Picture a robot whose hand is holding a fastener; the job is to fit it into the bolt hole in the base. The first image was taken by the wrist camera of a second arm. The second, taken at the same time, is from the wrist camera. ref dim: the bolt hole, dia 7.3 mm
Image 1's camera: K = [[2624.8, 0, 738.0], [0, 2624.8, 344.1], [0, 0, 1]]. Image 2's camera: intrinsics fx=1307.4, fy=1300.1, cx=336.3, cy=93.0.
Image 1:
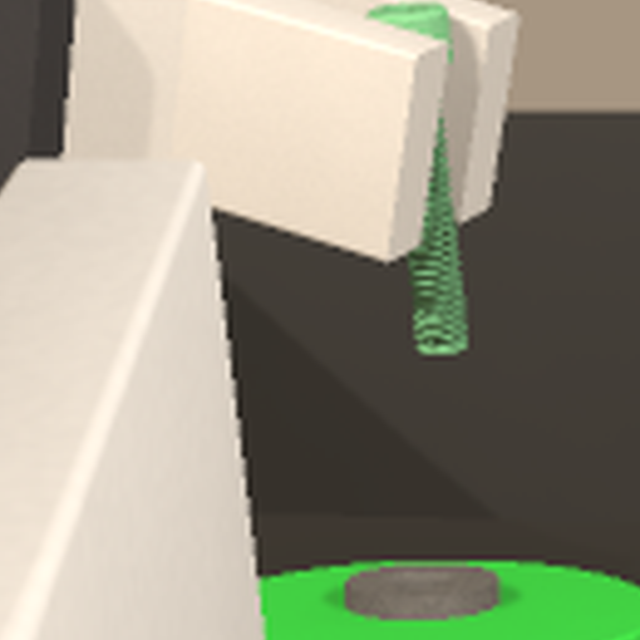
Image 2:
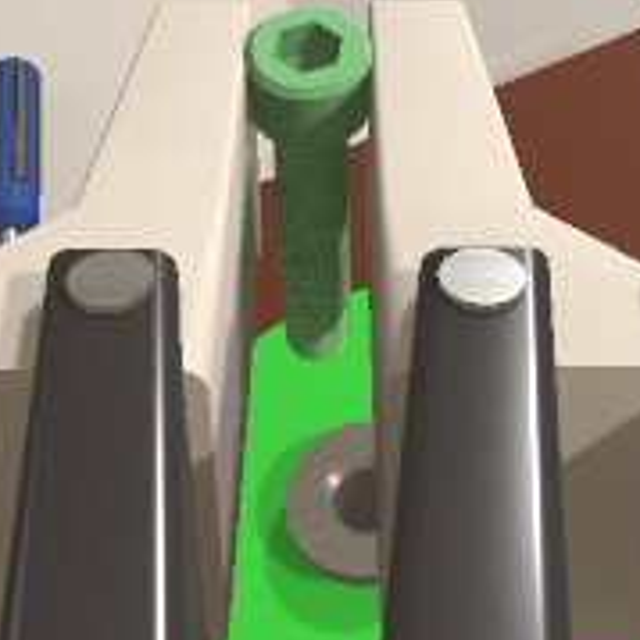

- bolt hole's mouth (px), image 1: (422, 579)
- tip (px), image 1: (443, 347)
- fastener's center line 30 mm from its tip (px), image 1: (413, 86)
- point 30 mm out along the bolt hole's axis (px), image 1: (417, 319)
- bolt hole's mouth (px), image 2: (365, 494)
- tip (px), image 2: (316, 335)
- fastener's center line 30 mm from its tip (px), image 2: (310, 124)
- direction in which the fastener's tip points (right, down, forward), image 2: [0.01, 0.68, 0.74]
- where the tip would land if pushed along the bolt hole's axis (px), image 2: (365, 466)
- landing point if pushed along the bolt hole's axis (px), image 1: (447, 581)
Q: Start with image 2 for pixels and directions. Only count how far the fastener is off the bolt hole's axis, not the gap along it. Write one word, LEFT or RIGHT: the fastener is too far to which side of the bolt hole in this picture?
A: RIGHT
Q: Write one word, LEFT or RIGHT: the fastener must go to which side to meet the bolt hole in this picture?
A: LEFT
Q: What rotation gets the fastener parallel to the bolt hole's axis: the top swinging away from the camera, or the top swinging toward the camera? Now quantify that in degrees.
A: away, 3°
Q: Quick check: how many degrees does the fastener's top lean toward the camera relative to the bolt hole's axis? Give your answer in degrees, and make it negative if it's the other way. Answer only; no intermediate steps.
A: 3
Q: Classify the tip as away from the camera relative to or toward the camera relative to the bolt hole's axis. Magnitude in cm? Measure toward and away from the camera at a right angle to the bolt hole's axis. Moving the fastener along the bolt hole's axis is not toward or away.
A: away, 0.31 cm
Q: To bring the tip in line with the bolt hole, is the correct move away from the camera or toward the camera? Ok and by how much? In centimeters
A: toward, 0.31 cm
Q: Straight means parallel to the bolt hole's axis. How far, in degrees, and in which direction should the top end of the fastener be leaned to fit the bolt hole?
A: 10° to the left
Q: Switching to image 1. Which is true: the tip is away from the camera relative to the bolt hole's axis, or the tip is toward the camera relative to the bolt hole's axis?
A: toward
